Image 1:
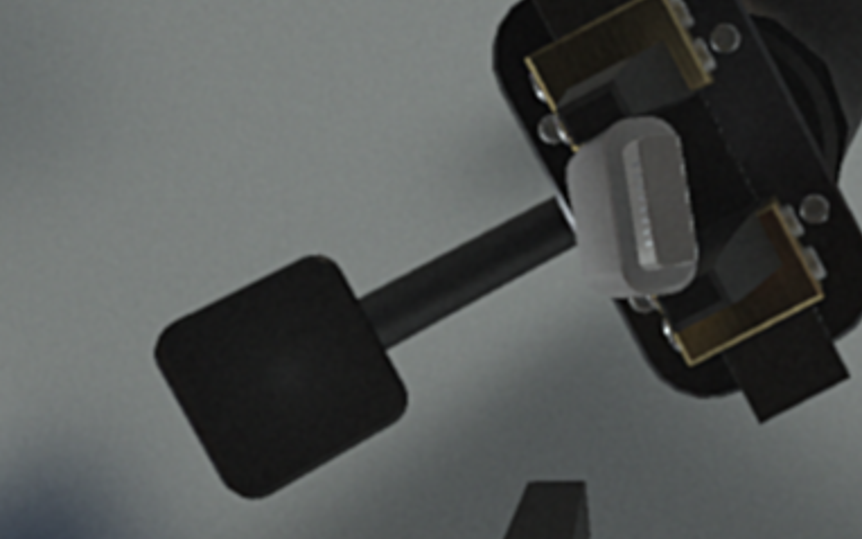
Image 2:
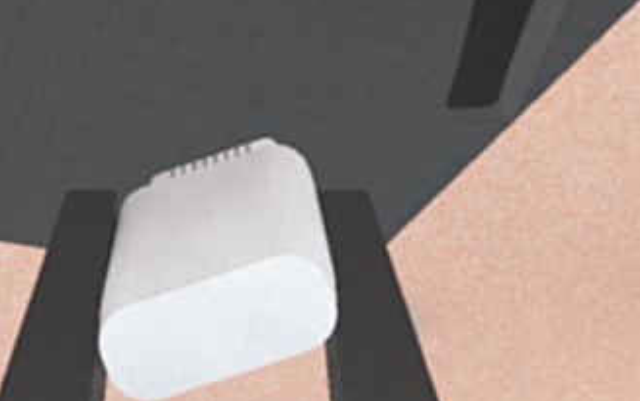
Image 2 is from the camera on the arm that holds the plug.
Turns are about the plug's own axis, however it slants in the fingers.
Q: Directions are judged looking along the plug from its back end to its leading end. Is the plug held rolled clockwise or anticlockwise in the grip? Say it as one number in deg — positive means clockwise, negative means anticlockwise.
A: -20

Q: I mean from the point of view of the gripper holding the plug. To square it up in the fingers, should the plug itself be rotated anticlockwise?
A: no

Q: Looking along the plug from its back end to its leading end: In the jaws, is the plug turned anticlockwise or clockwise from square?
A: anticlockwise

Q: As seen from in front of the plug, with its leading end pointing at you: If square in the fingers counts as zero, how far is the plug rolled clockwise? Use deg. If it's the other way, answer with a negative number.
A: 20
